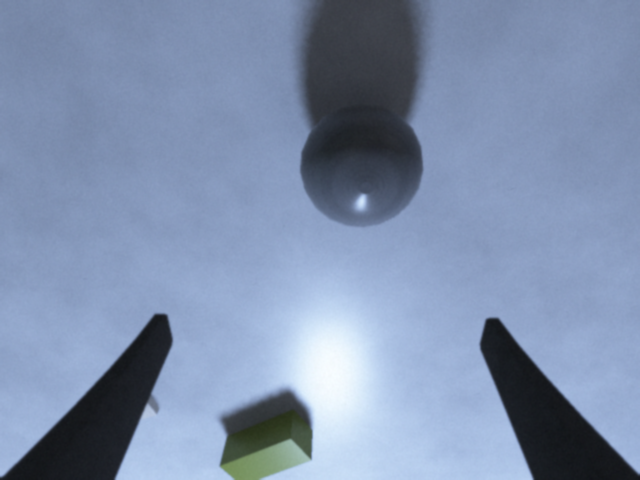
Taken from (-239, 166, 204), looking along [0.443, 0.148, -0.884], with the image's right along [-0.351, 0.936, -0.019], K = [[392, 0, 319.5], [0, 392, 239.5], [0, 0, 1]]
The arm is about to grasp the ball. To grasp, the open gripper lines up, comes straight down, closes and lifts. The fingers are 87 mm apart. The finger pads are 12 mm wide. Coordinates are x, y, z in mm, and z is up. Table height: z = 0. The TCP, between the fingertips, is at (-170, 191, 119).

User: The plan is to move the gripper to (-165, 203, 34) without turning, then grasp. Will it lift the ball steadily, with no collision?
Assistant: No
